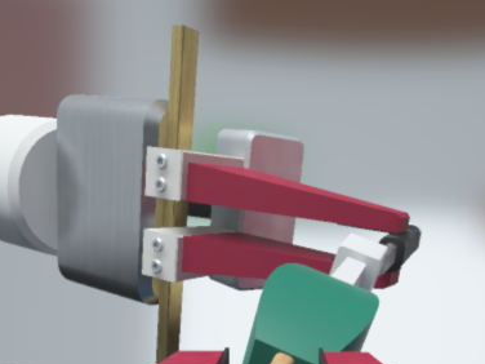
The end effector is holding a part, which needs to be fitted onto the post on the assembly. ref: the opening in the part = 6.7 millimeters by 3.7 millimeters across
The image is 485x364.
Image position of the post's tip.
[378, 263]

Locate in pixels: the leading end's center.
[360, 264]

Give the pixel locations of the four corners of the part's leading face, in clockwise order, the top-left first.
[350, 232], [389, 247], [370, 294], [334, 280]

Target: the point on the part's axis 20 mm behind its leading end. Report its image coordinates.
[337, 297]

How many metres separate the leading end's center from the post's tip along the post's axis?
Hard to tell from nearly end-on: about 0.0240 to 0.0390 m. A side view would help.

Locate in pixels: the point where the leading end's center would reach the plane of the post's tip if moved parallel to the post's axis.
[379, 251]

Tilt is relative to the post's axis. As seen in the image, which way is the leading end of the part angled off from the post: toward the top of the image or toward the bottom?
top

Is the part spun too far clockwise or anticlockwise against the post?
clockwise

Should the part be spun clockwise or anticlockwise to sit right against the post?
anticlockwise

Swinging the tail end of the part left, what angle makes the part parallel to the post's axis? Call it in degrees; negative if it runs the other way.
-1

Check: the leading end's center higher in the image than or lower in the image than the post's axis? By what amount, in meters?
0.0033 m higher

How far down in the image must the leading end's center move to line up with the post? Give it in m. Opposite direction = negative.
0.0033

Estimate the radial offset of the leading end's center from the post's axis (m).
0.0033
